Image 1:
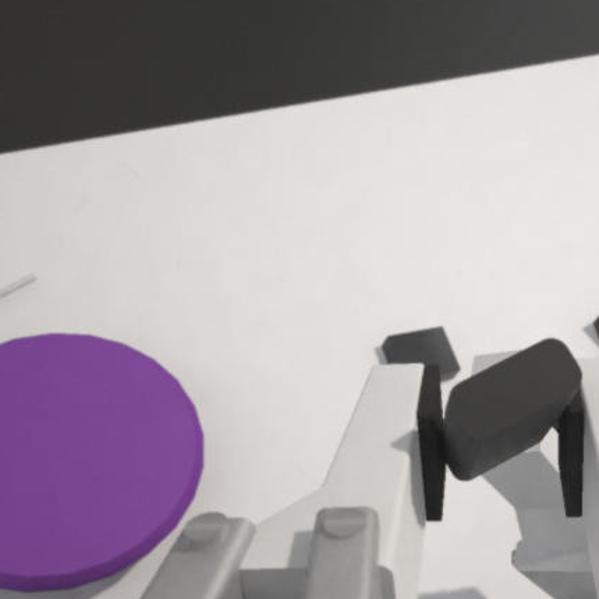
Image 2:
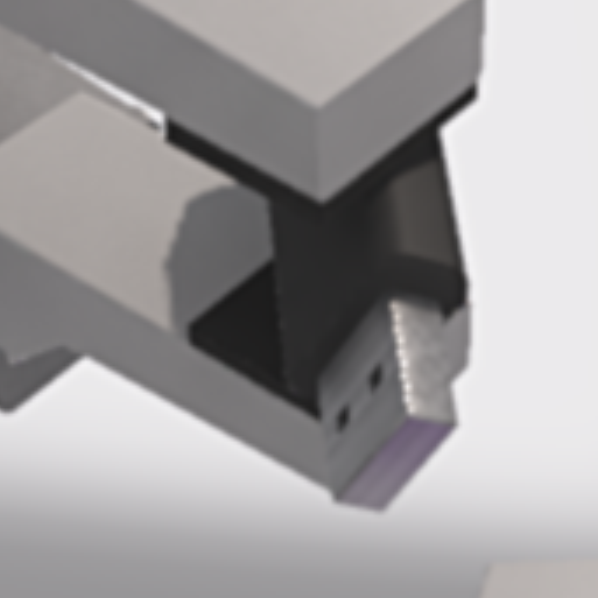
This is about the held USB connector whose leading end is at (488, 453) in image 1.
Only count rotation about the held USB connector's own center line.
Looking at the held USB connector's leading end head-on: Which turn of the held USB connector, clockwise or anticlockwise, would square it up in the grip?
anticlockwise
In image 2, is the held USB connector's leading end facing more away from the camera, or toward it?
toward
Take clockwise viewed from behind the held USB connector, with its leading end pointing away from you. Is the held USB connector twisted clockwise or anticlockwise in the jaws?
anticlockwise
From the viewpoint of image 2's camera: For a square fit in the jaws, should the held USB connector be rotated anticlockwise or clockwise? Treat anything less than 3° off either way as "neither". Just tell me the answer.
anticlockwise
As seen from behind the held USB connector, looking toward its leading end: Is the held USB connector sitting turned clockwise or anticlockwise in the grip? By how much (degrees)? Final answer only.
anticlockwise, 27.6°
